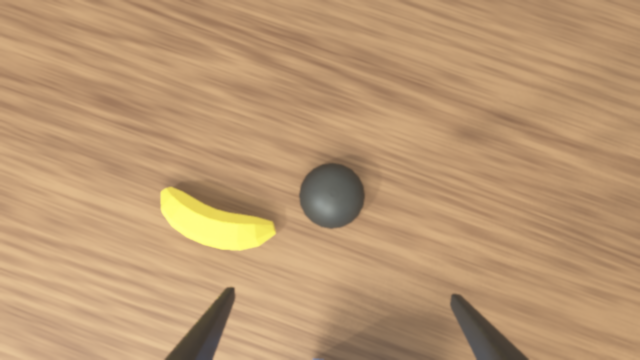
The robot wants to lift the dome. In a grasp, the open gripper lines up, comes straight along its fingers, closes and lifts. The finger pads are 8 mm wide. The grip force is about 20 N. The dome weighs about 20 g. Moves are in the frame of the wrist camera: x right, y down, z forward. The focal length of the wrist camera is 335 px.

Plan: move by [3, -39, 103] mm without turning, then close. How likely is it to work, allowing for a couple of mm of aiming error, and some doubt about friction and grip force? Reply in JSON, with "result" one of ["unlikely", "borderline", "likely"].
{"result": "borderline"}

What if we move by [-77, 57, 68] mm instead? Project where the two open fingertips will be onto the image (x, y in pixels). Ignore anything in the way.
[138, 347] and [282, 352]

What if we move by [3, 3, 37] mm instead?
[258, 275] and [429, 281]

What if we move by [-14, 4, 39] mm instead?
[227, 275] and [396, 280]

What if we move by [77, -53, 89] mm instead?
[381, 171] and [513, 175]
